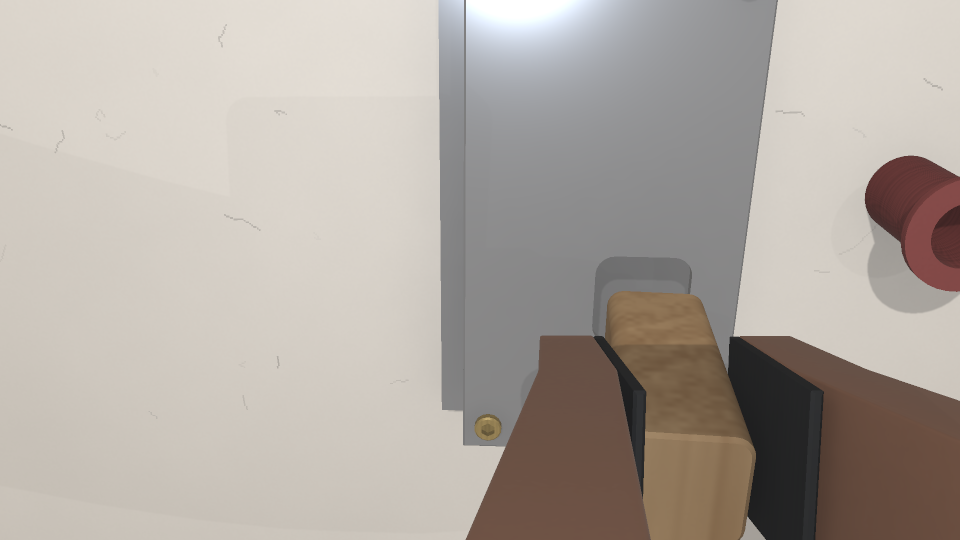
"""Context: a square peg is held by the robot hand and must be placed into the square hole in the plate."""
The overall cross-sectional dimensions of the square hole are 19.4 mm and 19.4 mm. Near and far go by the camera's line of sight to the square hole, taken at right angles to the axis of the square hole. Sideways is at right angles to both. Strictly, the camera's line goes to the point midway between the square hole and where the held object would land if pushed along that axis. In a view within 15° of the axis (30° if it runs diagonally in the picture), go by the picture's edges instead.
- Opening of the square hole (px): (641, 301)
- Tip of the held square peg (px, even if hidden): (652, 334)
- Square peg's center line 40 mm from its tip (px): (676, 455)
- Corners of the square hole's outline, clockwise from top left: (596, 256), (694, 258), (684, 345), (591, 342)
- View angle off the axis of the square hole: 25 deg
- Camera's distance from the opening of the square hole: 17.7 cm
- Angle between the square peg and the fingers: 16 deg
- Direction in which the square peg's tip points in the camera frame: [0.10, -0.36, 0.93]
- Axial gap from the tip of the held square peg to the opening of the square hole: 1.62 cm
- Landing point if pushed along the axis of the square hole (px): (640, 299)

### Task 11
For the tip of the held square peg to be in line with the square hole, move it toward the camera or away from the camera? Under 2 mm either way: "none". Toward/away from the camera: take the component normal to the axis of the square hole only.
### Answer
none

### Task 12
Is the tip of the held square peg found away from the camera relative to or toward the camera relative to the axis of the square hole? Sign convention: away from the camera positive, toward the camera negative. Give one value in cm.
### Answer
-0.05

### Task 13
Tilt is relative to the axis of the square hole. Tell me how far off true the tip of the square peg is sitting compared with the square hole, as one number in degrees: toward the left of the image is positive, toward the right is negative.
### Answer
-3°

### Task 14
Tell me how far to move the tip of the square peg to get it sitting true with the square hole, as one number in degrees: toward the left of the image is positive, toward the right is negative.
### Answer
3°

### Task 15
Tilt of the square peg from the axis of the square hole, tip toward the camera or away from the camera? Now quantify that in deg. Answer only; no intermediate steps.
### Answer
Away, 2 deg

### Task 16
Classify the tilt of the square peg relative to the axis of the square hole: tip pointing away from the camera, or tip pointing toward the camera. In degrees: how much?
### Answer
Away, 2 deg
